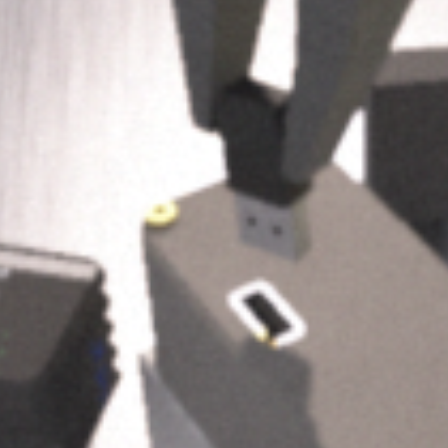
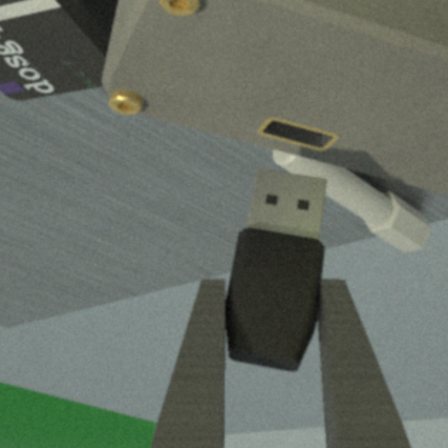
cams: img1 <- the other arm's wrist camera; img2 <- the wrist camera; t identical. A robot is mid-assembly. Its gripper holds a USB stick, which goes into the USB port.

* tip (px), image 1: (275, 246)
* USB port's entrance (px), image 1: (266, 314)
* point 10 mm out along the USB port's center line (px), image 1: (264, 271)
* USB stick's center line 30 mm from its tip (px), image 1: (258, 94)
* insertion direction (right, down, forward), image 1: [-0.07, 0.79, 0.61]
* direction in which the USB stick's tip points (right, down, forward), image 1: [0.00, 0.85, 0.53]
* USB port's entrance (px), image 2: (297, 134)
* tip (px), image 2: (291, 179)
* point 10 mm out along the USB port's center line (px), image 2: (296, 182)
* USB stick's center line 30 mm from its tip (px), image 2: (264, 355)
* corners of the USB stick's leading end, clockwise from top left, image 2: (257, 167), (327, 178), (324, 191), (256, 180)
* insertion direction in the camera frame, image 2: [0.07, -0.82, 0.57]
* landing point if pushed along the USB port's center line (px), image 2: (293, 121)
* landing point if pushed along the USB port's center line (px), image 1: (278, 295)

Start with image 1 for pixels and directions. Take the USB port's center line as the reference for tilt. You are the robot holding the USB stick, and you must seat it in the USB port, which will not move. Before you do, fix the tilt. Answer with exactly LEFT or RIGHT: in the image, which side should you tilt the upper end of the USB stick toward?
RIGHT

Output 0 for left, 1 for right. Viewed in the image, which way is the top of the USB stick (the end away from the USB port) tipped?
0

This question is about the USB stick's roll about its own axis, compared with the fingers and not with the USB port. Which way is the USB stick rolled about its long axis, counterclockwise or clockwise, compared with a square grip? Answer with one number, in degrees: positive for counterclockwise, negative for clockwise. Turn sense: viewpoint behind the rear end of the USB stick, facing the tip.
0

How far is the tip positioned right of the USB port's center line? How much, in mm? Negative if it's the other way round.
2.1

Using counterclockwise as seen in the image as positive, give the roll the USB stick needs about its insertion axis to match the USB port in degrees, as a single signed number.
-22

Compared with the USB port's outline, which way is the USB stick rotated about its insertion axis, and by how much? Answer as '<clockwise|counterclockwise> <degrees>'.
counterclockwise 22

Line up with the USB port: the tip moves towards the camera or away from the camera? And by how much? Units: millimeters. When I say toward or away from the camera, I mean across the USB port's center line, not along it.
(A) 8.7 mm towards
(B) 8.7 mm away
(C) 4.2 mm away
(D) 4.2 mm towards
D

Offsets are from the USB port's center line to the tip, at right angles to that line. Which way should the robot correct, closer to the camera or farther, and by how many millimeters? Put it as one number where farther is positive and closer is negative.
-4.2 mm

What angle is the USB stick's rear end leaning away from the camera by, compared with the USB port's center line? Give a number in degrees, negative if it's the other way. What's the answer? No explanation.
6

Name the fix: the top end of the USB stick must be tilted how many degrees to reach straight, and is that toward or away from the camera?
6 degrees toward the camera

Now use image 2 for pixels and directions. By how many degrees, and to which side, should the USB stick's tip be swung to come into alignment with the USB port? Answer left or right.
6 degrees, left

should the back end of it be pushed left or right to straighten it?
right
